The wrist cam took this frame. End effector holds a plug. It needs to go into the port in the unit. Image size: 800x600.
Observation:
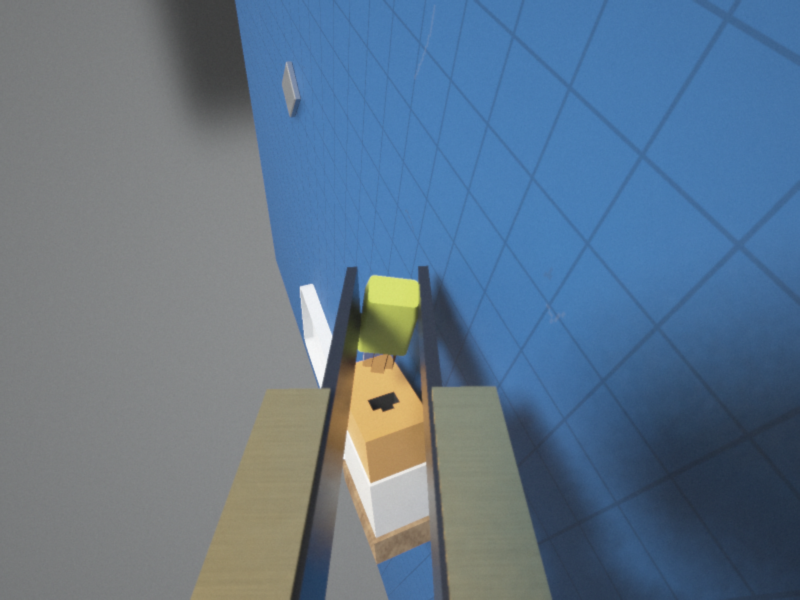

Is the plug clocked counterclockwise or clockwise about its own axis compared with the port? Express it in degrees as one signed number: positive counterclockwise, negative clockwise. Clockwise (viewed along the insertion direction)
-23
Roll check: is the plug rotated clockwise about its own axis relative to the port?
yes
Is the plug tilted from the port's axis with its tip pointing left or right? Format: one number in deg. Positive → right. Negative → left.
-9
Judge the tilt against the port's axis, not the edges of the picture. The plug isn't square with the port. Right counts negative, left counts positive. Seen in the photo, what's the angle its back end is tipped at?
-9°
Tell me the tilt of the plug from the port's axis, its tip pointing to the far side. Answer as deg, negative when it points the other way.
21
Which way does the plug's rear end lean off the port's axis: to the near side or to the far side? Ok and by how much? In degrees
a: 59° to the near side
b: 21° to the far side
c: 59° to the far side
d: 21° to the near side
d
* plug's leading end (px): (377, 360)
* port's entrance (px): (383, 401)
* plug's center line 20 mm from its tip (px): (384, 332)
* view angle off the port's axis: 45°
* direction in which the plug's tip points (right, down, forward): [-0.15, 0.60, 0.79]
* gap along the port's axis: 21.1 mm
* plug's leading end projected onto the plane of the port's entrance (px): (381, 400)
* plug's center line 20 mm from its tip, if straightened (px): (374, 318)
